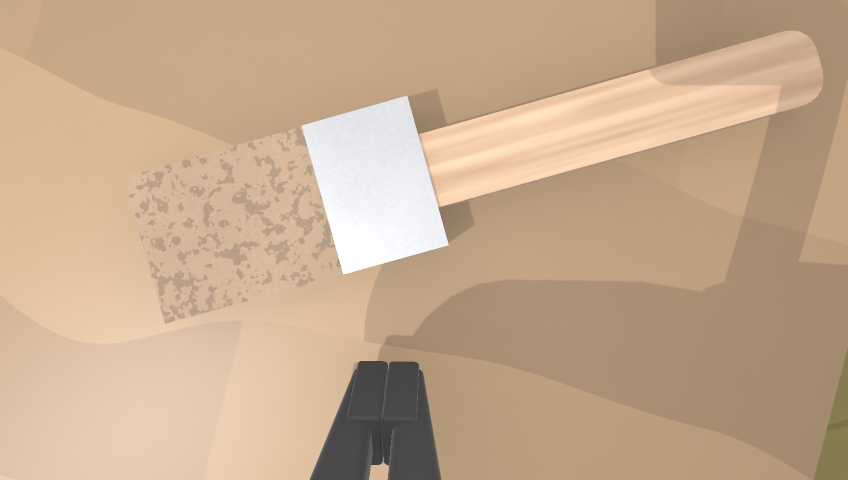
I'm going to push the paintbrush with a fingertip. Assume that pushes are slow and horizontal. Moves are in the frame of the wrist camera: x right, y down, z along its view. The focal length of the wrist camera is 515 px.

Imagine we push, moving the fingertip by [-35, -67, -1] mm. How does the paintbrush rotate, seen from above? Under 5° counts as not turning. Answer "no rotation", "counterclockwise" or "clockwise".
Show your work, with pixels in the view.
The push goes from [389, 383] to [249, 112].
In the view, it goes mostly up.
The center of mass is at [428, 173].
The push's line passes left of the center of mass.
Pushing up, left of the center of mass, turns it clockwise.
Answer: clockwise
